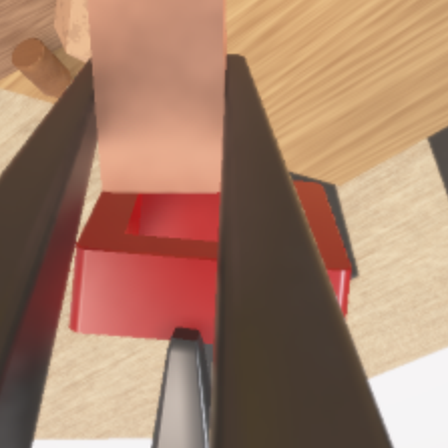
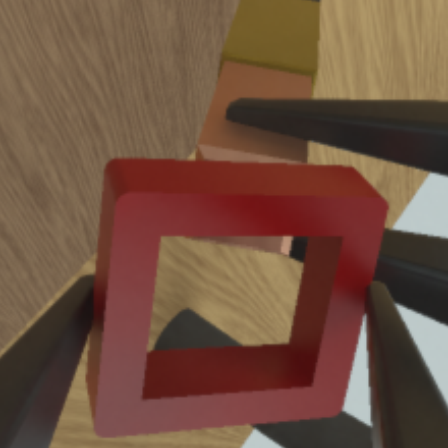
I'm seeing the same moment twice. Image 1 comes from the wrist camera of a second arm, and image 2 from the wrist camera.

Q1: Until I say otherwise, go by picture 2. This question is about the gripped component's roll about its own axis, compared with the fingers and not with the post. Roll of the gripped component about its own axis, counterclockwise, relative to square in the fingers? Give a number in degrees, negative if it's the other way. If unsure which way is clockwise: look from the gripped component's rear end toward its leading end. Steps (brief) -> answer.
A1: Across its leading end, its midline runs from (94, 278) to (336, 273)
Square in the fingers, that would run from (94, 296) to (339, 257)
So it's rolled about 9° clockwise
Answer: -9
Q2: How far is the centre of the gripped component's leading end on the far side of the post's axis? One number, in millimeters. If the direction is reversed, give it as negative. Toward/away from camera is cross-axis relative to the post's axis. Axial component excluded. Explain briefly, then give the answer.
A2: Picture 2: leading end at (222, 276), post at (243, 206)
Picture 1: leading end at (216, 210), post at (169, 162)
Let g be the gap along the axis, d the offset away from picture 2's camera, and s the offset to the right in picture 2
s ≈ -1.2 mm
In picture 2 it looks 12.5 mm out along the axis: 0.49 g + 0.87 d + 0.01 s = 12.5
In picture 1 it looks 8.8 mm out along the axis: 0.81 g + 0.05 d + 0.58 s = 8.8
Solving: g = 11.2 mm, d = 8.1 mm
Answer: 8.1
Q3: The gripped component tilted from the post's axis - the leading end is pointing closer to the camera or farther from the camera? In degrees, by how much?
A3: farther, 6°
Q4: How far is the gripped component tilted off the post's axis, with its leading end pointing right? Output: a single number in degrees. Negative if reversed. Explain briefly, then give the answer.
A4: Leading end at (222, 276)
10 mm back along its center line: (237, 306)
If it were straight, that would be at (215, 310)
The difference has a component of 20.6 px right
At about 6.15 px/mm, that's 20.6 / 6.15 = 3.3 mm
Its rear end leans asin(3.3 / 10) = 19° that way, so its leading end points left
Answer: -19
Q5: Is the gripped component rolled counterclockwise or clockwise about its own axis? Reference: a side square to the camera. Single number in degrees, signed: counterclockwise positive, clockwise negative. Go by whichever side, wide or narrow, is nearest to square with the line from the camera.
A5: -30
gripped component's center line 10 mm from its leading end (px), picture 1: (211, 264)
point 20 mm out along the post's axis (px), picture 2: (232, 266)
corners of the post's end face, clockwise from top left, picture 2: (204, 158), (295, 174), (280, 251), (193, 237)
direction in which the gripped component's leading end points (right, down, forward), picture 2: [-0.35, -0.40, 0.84]
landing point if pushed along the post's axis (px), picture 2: (229, 242)
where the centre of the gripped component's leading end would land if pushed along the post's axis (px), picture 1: (215, 158)
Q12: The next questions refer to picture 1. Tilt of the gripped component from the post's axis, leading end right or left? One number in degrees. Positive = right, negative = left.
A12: 7
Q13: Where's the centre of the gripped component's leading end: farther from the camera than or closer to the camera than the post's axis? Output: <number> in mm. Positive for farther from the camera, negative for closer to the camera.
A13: 0.8
